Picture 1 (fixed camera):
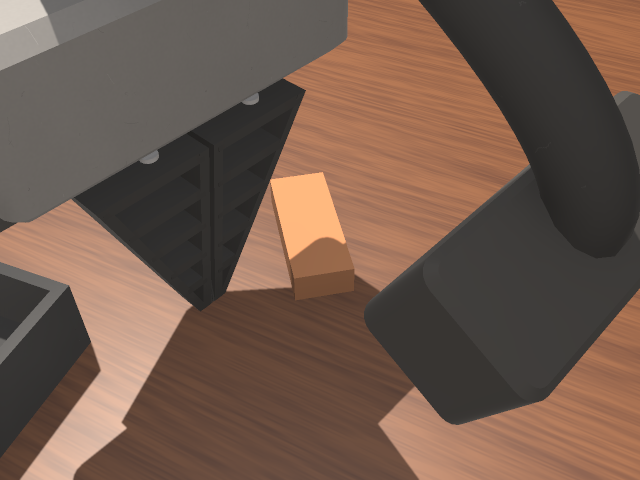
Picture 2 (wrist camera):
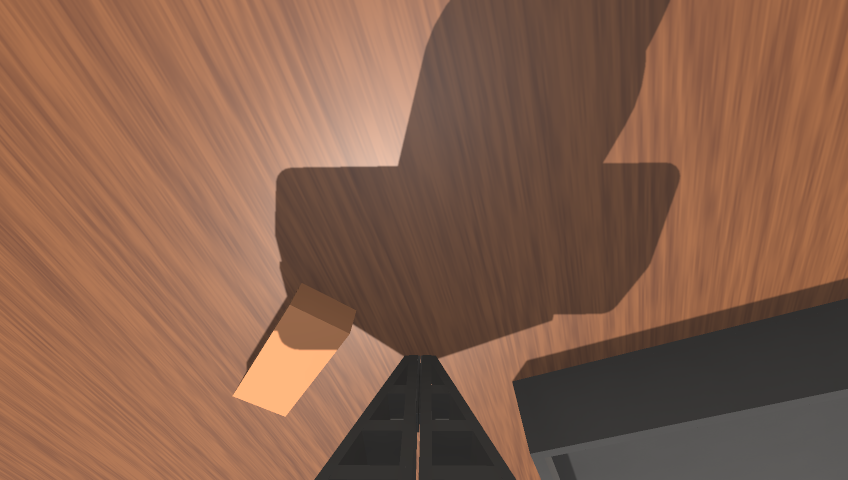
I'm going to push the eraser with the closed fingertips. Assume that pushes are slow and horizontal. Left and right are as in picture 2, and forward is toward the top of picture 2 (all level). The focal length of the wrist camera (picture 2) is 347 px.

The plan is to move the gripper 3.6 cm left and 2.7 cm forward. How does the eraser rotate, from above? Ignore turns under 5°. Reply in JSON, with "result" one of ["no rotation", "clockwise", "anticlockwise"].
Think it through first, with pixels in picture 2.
The push goes from (420, 364) to (312, 308).
In picture 2, it goes mostly left.
The center of mass is at (292, 354).
The push's line passes above the center of mass.
Pushing left, above the center of mass, turns it counterclockwise.
Answer: {"result": "anticlockwise"}
